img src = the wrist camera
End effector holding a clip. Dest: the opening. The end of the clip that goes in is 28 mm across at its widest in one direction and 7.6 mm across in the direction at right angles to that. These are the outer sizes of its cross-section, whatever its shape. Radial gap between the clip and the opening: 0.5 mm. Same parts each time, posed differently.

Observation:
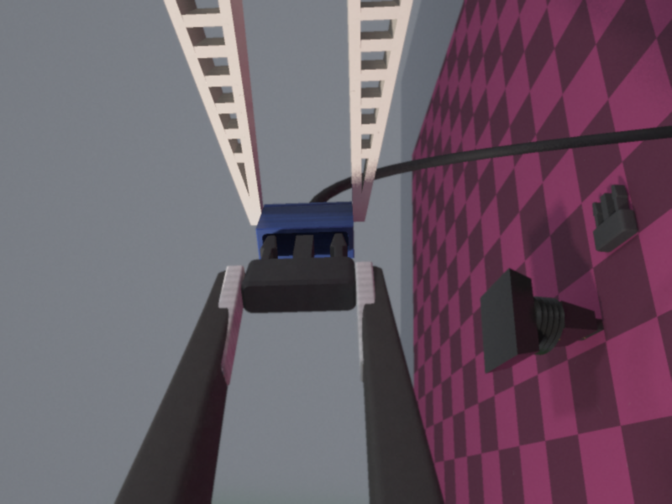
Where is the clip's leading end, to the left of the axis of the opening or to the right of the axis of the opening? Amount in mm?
0.0 mm
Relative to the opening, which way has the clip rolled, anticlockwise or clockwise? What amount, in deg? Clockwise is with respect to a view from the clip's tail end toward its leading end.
0°
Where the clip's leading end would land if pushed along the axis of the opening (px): (305, 244)

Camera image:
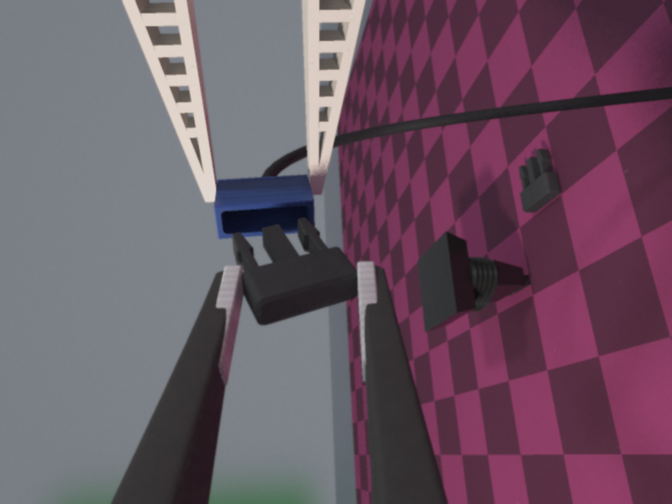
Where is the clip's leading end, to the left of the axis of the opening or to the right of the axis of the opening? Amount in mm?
1.0 mm right
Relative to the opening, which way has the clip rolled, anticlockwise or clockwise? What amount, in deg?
1° clockwise
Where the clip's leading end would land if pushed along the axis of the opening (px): (269, 226)

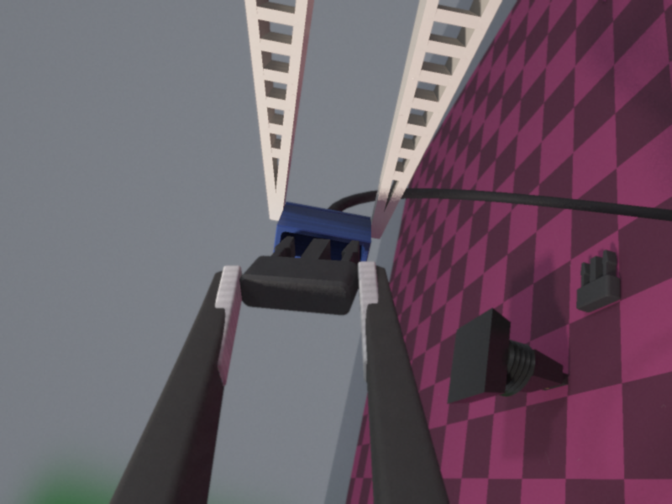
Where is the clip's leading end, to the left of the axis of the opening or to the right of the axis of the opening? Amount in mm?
0.4 mm right
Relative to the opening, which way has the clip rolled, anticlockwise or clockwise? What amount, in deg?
12° anticlockwise
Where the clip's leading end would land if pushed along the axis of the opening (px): (323, 244)

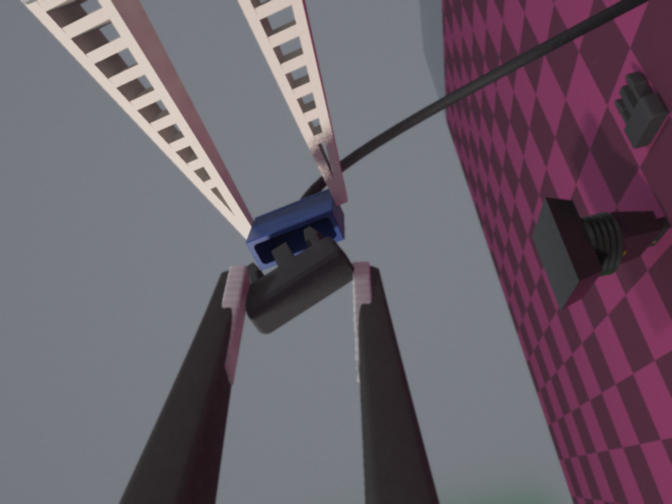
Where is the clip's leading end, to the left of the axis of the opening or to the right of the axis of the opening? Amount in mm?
2.8 mm left
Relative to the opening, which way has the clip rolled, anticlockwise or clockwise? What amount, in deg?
6° anticlockwise
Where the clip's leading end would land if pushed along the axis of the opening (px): (286, 244)

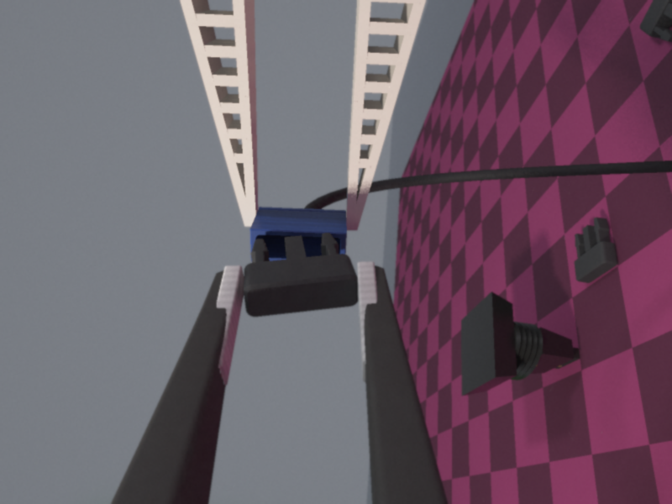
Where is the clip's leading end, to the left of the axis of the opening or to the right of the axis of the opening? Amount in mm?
1.6 mm left
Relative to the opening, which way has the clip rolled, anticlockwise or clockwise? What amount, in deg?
4° anticlockwise
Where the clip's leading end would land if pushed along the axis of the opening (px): (294, 243)

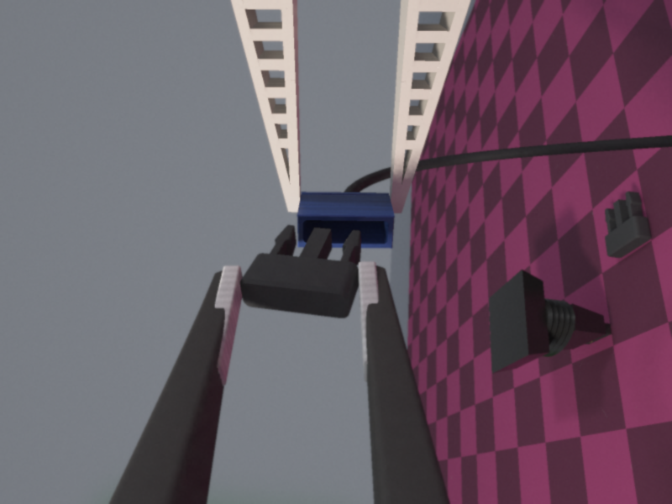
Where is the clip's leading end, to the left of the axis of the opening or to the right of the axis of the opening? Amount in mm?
7.3 mm left
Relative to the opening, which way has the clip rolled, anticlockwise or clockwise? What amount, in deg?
3° anticlockwise
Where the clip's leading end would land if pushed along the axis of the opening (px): (324, 232)

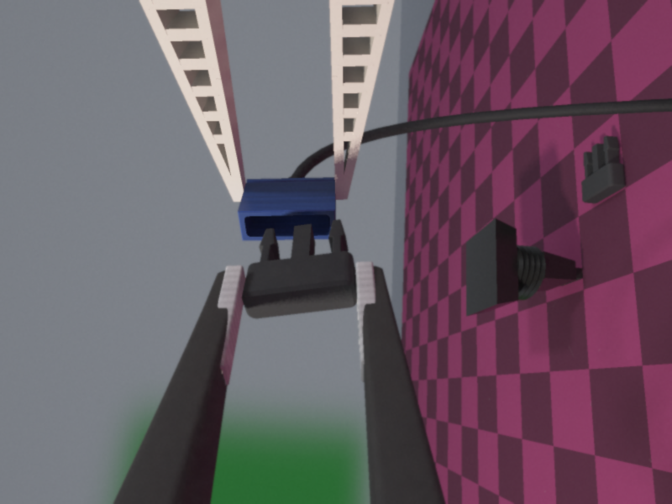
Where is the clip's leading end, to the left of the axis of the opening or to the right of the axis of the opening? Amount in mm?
6.1 mm right
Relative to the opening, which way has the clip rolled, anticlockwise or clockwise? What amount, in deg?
8° anticlockwise
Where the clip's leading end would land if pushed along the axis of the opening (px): (305, 225)

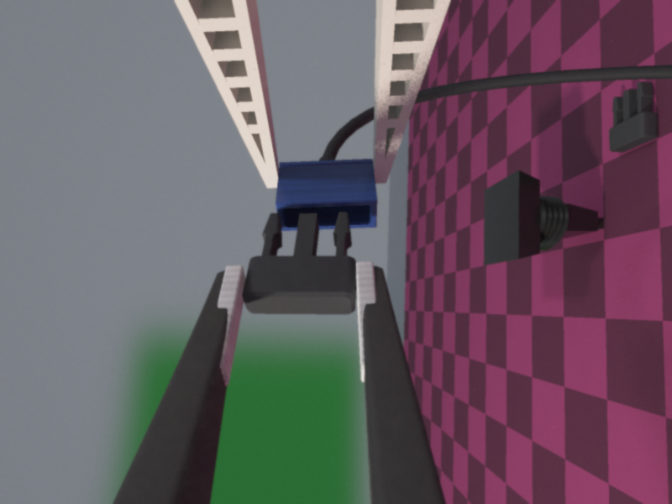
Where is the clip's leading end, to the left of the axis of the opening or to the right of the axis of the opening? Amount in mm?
5.7 mm left
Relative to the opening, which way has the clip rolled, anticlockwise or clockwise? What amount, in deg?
3° anticlockwise
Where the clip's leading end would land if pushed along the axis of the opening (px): (309, 217)
